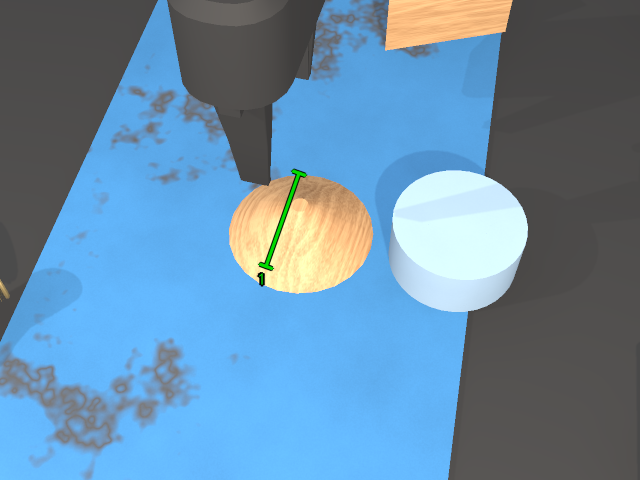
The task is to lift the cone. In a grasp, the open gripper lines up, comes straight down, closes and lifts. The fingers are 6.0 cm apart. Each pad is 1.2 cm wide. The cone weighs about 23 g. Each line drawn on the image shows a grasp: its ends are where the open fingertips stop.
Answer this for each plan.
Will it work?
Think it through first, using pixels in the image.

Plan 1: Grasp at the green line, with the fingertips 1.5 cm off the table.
Open fingertips: [266, 266] and [299, 173]
Way in: clear.
The fingers overlap it by 0.8 cm from their tips.
They meet a corner or a slope.
That's too steep for friction to hold.
Answer: No
